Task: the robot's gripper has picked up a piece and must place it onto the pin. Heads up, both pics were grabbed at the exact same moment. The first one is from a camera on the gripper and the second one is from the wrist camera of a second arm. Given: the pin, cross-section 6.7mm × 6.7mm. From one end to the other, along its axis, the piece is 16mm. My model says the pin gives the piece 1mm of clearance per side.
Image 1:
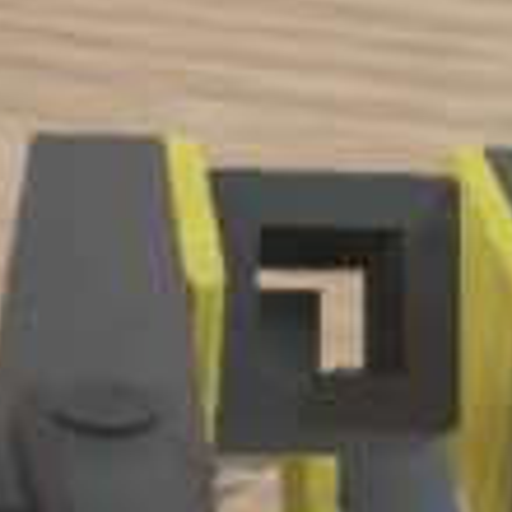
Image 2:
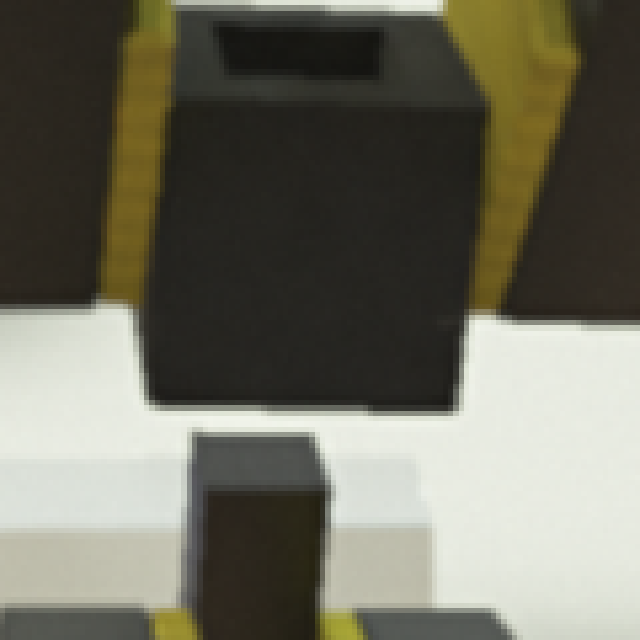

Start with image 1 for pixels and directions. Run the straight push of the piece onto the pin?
No. Move the piece 1 mm left and 1 mm up in the image. Then guide it straight on.

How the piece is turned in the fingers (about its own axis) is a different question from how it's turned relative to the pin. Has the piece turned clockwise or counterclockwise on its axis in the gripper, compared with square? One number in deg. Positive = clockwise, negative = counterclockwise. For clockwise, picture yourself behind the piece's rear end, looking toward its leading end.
0
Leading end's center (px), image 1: (297, 337)
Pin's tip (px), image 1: (272, 336)
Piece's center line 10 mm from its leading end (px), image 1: (318, 314)
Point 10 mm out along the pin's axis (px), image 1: (291, 314)
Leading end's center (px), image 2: (287, 350)
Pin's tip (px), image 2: (260, 459)
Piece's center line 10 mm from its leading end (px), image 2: (300, 163)
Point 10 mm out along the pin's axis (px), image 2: (273, 280)
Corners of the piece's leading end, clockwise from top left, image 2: (126, 287), (414, 295), (462, 419), (144, 412)
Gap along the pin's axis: 7 mm
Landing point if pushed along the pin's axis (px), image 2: (278, 467)
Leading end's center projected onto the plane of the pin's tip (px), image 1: (284, 351)

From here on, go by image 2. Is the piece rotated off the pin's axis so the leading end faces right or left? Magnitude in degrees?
0°

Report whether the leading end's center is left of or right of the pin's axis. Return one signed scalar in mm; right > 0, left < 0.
+1

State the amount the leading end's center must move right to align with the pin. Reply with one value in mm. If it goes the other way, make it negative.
-1
